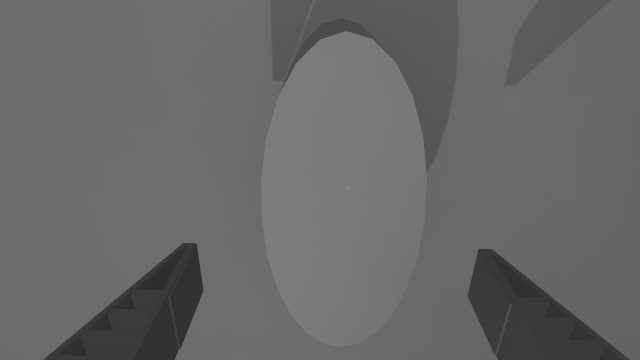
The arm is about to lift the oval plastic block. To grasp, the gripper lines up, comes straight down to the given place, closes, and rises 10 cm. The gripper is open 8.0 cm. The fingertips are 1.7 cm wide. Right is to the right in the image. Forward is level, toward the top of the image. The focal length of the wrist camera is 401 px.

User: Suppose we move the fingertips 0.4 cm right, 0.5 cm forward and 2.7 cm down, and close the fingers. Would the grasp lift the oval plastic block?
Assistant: Yes.

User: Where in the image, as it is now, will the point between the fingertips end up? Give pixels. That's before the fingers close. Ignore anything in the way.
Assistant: [346, 210]
